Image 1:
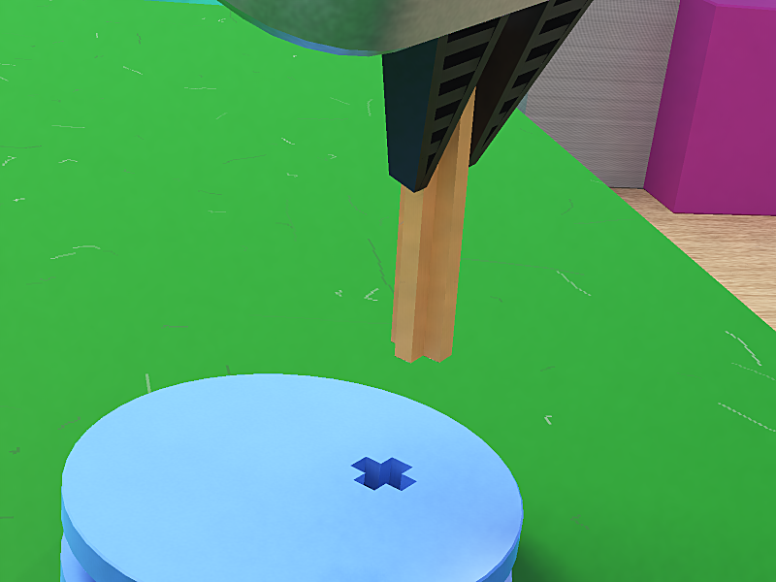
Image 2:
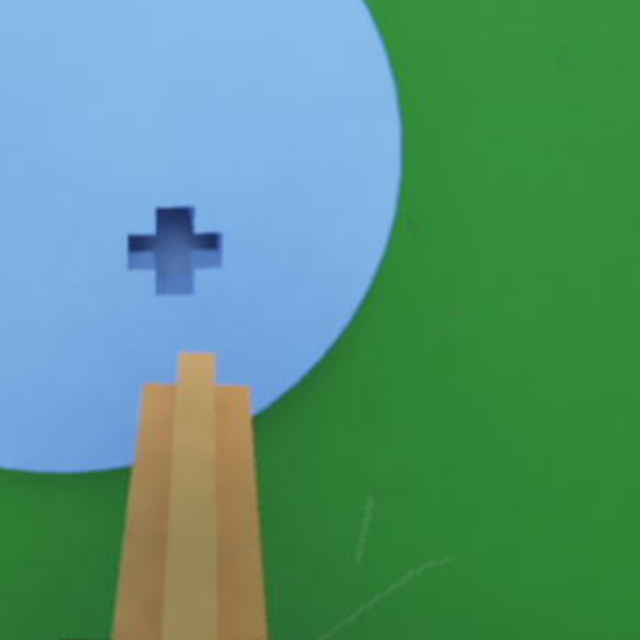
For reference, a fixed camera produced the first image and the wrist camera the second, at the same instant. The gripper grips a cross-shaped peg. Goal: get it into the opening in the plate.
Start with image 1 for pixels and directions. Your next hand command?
Tilt the cross-shaped peg's rear end 2.8° to the right and 5.0° further from the camera, pivoting on its tip. Shift the cross-shaped peg 4.1 mm to the left and 2.4 mm further from the camera. Then push it straight in.
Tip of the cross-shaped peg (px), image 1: [420, 349]
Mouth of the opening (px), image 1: [383, 473]
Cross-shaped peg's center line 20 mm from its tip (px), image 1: [428, 255]
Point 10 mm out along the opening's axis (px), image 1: [388, 430]
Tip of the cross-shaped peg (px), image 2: [195, 398]
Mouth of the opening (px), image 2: [175, 251]
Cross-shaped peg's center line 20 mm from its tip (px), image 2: [192, 518]
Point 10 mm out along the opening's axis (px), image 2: [180, 282]
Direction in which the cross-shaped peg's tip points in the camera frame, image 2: [0.01, -0.28, 0.96]
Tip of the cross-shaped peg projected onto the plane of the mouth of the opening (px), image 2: [176, 283]
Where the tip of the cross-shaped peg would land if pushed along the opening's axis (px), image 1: [403, 482]
